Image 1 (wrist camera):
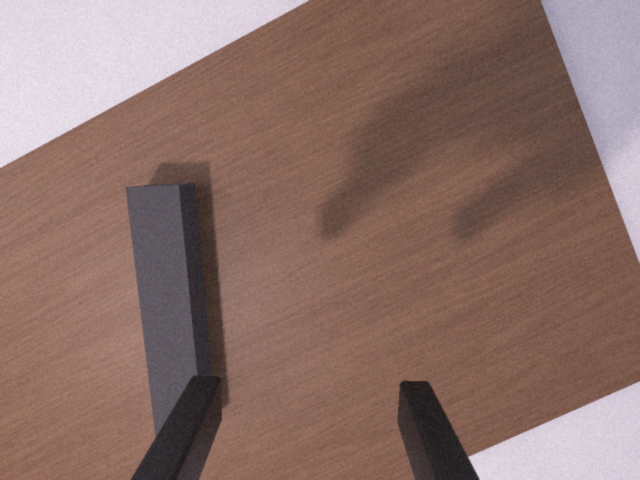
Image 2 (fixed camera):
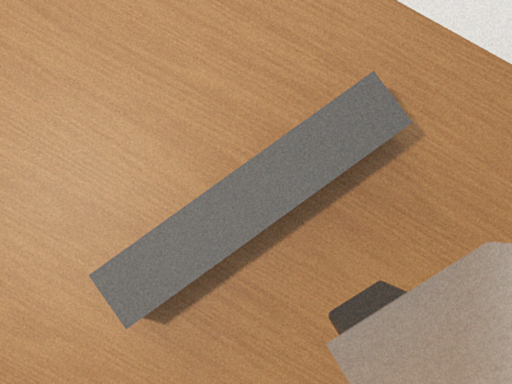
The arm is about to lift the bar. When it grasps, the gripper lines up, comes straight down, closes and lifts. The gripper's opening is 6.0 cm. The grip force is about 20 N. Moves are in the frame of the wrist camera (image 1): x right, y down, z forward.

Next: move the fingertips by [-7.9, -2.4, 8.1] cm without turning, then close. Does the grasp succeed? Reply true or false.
false

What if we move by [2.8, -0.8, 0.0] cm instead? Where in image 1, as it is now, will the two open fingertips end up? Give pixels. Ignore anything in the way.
[304, 374] and [478, 378]
